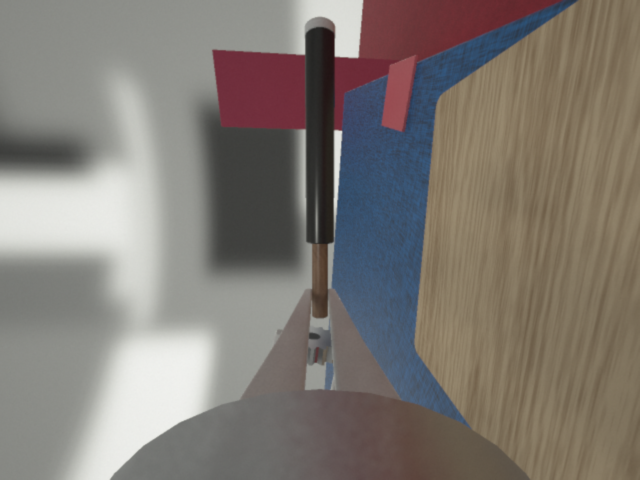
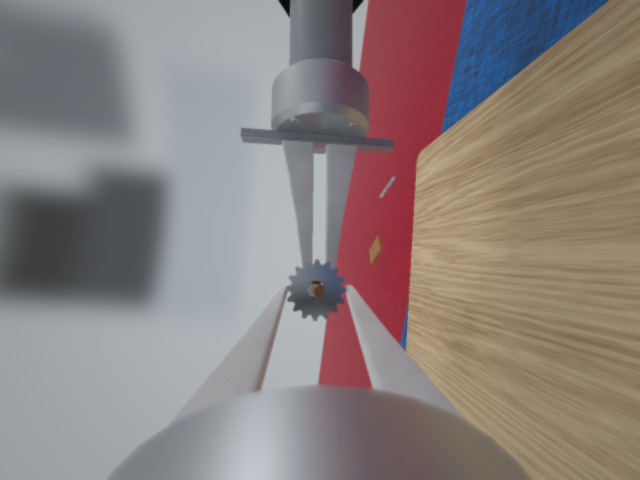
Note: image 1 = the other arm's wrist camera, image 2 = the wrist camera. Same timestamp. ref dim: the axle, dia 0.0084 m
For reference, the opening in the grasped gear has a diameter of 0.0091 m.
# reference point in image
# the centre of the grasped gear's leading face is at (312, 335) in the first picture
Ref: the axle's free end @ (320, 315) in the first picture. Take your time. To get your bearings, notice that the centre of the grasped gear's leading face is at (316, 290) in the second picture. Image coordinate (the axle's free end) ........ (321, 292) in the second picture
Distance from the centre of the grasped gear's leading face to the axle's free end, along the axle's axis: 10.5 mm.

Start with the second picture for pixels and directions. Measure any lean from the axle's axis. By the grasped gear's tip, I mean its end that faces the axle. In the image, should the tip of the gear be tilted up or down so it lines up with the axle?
up
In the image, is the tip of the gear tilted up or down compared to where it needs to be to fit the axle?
down
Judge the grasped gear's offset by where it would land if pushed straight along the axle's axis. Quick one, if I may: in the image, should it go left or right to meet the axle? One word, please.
right
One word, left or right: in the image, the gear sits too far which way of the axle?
left
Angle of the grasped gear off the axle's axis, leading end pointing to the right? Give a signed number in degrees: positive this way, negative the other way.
7.3
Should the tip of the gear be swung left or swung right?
It should be swung left.
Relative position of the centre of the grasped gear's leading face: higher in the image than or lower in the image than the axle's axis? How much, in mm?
Higher, 1.6 mm
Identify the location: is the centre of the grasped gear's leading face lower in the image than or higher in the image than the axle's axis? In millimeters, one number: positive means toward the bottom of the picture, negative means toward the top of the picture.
-1.6
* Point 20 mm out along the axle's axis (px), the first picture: (320, 351)
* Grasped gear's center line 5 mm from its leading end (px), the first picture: (310, 345)
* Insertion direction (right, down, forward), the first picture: [0.00, -0.99, -0.10]
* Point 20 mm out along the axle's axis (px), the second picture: (326, 293)
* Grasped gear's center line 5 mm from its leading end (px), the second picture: (316, 289)
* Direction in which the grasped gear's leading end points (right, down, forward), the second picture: [-0.01, 0.23, 0.97]
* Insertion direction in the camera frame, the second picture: [-0.14, 0.15, 0.98]
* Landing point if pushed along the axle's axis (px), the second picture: (313, 289)
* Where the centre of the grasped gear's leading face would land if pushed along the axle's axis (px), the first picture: (311, 316)
